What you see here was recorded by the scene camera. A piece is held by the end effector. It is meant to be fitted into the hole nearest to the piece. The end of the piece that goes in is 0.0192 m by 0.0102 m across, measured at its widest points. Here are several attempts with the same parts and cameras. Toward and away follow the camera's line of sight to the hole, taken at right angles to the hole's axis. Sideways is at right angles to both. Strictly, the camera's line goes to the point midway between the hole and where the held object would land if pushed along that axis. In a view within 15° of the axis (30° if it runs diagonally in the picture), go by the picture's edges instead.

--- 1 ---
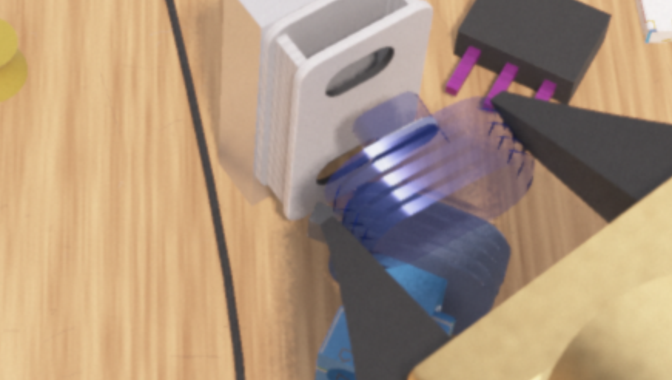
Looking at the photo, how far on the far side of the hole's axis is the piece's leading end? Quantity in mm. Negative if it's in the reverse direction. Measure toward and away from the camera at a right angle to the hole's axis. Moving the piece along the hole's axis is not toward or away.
-5

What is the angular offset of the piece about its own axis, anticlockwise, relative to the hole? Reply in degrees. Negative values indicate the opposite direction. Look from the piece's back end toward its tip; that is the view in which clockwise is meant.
10

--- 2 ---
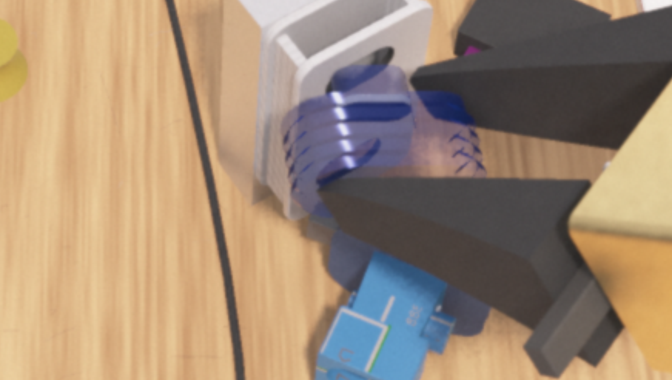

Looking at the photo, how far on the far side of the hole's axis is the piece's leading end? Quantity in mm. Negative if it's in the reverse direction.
-6

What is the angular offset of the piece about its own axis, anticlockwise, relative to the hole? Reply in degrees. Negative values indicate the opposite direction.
-8

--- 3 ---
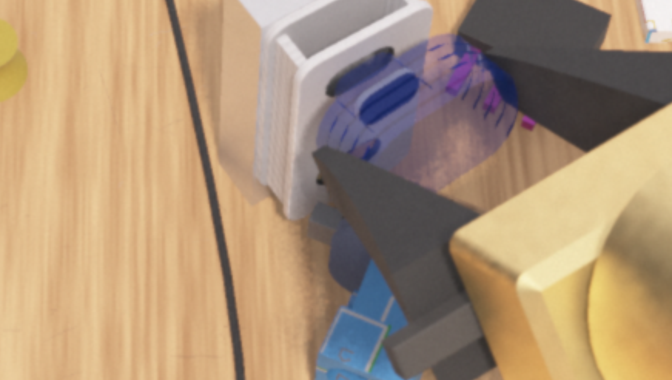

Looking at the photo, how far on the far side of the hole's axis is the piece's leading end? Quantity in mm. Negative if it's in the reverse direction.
0

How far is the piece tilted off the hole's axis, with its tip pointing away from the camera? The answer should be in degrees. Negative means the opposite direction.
16

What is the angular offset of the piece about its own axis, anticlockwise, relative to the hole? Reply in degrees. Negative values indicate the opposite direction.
5

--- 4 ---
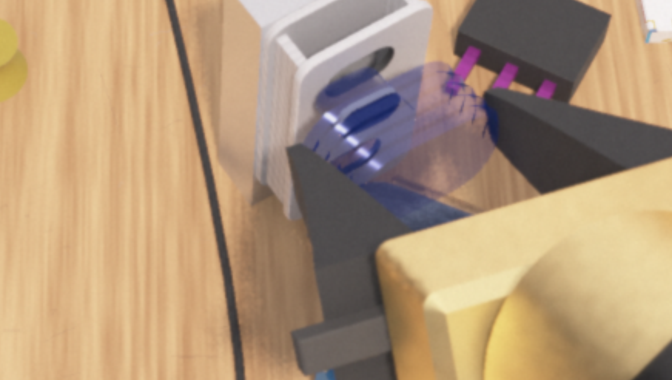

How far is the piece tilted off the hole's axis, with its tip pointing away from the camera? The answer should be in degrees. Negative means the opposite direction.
6

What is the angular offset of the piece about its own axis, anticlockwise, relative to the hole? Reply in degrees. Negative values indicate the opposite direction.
-6

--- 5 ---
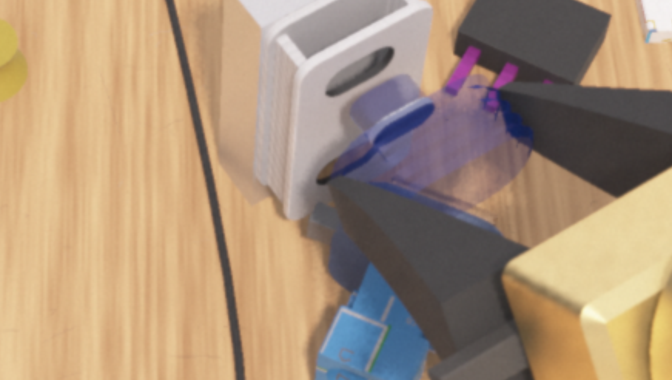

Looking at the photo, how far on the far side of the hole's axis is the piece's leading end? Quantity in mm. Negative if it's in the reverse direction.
0

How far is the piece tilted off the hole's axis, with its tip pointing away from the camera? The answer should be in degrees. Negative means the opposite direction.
0

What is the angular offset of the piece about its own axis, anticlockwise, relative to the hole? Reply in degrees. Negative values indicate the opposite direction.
0

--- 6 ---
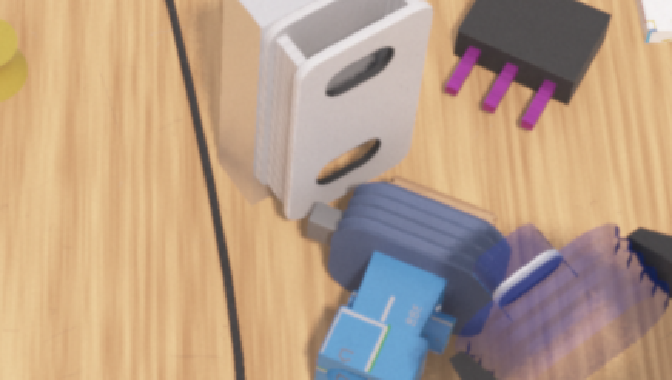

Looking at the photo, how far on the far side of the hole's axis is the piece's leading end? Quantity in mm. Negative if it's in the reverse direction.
-2

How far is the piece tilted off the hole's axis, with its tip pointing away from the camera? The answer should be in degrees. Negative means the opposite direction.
0

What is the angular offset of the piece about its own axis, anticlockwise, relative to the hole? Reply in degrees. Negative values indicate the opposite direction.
19

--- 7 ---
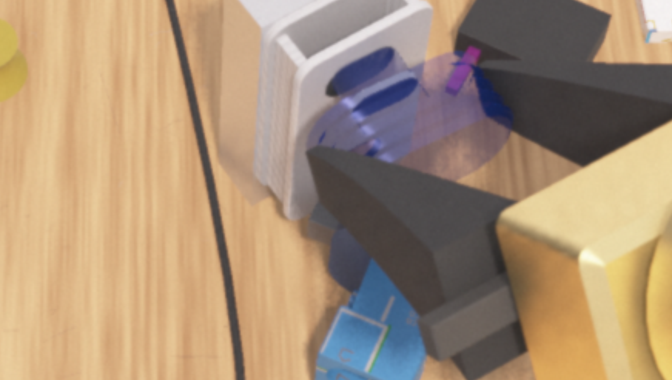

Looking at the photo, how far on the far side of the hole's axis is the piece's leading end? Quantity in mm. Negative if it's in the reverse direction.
-3

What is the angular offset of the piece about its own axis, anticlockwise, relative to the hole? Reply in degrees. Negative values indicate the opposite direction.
2

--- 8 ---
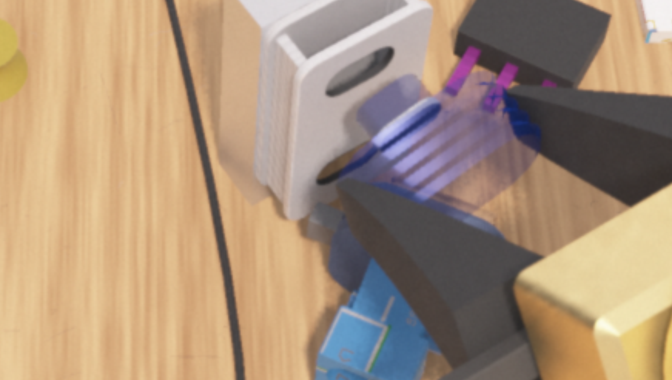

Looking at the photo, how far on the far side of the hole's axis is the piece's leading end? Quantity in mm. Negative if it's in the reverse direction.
-2

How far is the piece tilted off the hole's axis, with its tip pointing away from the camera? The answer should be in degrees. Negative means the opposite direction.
0

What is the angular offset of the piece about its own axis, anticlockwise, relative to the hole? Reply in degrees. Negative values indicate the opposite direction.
16
